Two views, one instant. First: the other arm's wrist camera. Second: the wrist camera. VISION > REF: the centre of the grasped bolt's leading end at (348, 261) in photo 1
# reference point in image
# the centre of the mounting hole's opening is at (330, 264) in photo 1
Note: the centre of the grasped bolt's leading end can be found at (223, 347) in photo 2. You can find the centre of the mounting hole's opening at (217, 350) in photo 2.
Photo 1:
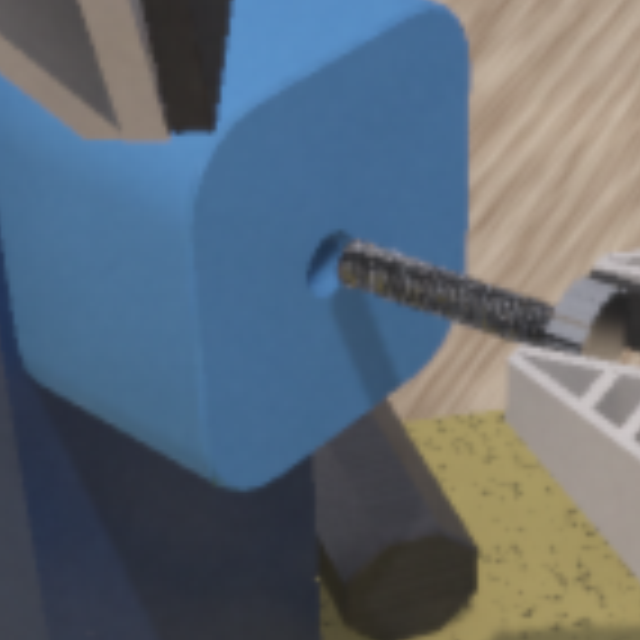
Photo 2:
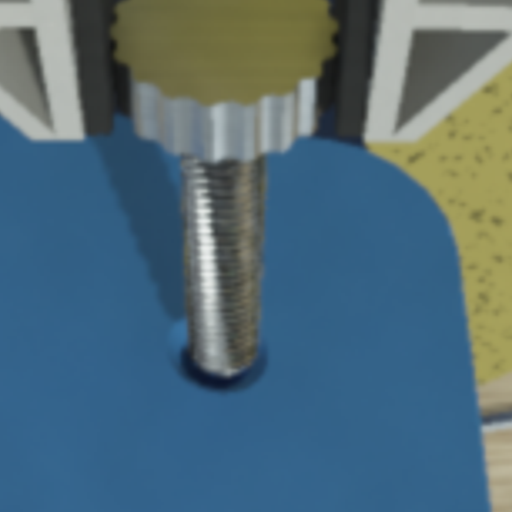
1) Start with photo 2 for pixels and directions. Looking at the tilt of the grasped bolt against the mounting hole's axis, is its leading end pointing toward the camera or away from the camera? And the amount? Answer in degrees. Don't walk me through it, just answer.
away, 3°

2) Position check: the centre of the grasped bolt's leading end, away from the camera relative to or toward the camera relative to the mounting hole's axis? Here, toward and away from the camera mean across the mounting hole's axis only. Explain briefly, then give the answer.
Photo 2: leading end at (223, 347), mounting hole at (217, 350)
Photo 1: leading end at (348, 261), mounting hole at (330, 264)
Let g be the gap along the axis, d the offset away from photo 2's camera, and s the offset to the right in photo 2
s ≈ 0.4 mm
In photo 2 it looks 0.3 mm out along the axis: 0.59 g + 0.8 d = 0.3
In photo 1 it looks -1.3 mm across the axis (down is positive): 0.87 d + 0.49 s = -1.3
Solving: g = 2.8 mm, d = -1.7 mm
So: toward

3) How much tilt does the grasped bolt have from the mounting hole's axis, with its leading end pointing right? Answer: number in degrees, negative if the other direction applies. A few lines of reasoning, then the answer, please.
Leading end at (223, 347)
30 mm back along its center line: (223, 84)
If it were straight, that would be at (302, 88)
The difference has a component of 76.0 px left
At about 15.3 px/mm, that's 76.0 / 15.3 = 5.0 mm
Its rear end leans asin(5.0 / 30) = 10° that way, so its leading end points right
So: +10
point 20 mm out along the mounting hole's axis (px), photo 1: (456, 326)
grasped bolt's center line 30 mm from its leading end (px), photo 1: (565, 334)
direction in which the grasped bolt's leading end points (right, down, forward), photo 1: [-0.88, -0.34, 0.33]
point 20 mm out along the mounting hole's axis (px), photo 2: (264, 196)
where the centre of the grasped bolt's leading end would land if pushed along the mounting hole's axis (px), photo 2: (217, 366)
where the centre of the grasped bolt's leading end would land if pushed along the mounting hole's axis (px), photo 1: (330, 252)

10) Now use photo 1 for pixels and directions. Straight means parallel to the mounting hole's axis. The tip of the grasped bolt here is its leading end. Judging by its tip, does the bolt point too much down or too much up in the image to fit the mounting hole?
down

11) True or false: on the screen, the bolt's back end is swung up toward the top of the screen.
True

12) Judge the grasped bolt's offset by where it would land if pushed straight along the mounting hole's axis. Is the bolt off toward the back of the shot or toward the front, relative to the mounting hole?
Toward the front
